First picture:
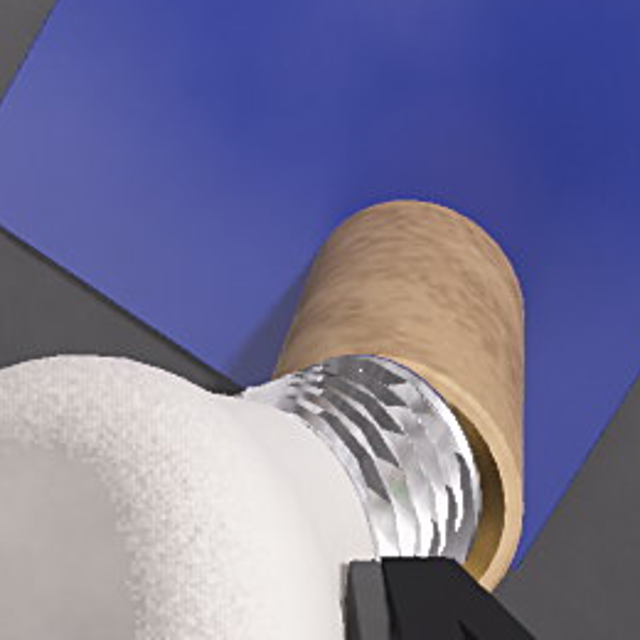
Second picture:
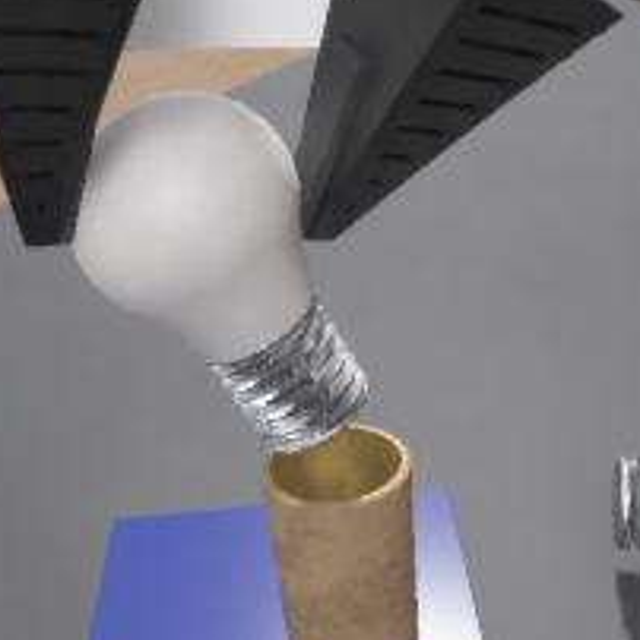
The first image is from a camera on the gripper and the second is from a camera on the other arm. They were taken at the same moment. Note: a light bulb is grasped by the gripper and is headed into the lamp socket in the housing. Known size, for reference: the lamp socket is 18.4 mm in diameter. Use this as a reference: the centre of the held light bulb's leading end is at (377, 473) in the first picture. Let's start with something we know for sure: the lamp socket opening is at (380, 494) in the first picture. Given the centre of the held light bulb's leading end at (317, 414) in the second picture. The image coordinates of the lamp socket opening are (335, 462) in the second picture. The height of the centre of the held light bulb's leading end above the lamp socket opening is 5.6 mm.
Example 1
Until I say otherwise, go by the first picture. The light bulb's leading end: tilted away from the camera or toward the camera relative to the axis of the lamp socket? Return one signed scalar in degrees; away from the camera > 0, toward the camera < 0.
5.0
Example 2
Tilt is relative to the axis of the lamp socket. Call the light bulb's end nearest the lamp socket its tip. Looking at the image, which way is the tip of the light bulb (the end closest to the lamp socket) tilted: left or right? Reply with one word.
right
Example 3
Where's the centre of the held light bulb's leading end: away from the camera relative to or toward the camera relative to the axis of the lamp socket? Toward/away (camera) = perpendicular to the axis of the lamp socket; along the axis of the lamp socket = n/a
Toward
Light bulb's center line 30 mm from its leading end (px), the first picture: (134, 610)
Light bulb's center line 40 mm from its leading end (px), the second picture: (163, 176)
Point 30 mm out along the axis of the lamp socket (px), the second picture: (317, 260)
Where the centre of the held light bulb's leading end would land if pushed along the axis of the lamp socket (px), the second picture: (320, 447)
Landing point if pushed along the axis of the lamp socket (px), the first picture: (384, 436)
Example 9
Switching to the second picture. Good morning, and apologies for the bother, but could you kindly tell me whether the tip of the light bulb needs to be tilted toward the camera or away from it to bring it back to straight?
Toward
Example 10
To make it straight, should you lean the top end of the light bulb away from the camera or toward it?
away
